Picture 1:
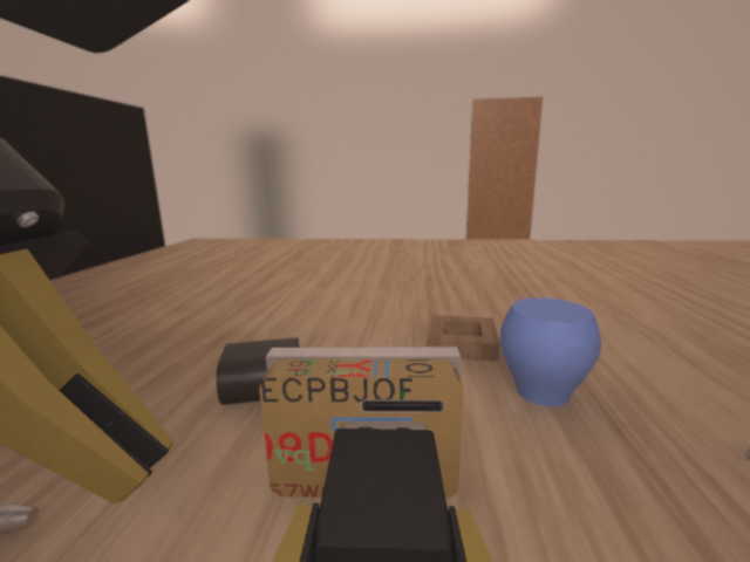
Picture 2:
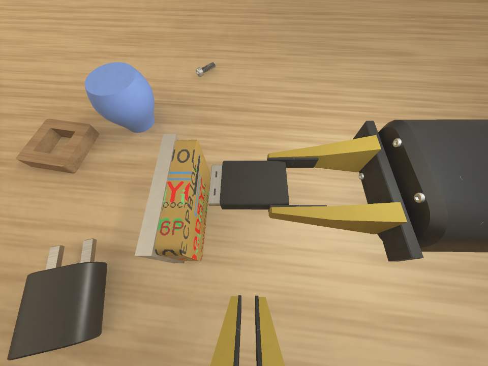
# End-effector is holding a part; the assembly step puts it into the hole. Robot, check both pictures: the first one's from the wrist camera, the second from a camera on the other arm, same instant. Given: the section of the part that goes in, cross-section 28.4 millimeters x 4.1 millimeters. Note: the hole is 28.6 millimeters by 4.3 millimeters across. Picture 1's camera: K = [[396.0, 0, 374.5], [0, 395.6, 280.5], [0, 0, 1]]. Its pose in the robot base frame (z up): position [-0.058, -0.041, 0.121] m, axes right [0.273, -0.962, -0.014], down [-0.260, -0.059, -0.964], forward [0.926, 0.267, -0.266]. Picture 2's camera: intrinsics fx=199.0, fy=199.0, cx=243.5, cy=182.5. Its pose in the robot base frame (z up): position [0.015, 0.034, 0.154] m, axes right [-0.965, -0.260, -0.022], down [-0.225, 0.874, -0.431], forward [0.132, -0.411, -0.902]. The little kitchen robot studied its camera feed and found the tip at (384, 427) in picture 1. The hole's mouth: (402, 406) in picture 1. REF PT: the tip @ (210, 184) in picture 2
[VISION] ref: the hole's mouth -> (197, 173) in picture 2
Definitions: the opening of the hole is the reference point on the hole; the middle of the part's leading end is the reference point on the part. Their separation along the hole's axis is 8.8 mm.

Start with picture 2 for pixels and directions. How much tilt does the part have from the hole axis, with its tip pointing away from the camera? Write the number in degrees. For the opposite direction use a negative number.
0.0
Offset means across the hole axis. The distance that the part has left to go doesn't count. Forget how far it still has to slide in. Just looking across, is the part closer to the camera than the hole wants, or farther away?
closer
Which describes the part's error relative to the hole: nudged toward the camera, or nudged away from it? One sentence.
It's nudged toward the camera.
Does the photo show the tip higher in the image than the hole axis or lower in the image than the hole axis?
Lower
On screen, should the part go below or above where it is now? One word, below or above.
above
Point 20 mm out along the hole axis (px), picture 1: (404, 443)
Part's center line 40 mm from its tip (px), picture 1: (383, 532)
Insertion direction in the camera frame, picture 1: [0.03, -0.27, 0.96]
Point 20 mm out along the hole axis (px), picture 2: (228, 173)
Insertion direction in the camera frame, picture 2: [-1.00, 0.00, 0.03]
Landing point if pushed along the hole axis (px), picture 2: (196, 184)
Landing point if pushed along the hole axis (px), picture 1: (384, 411)
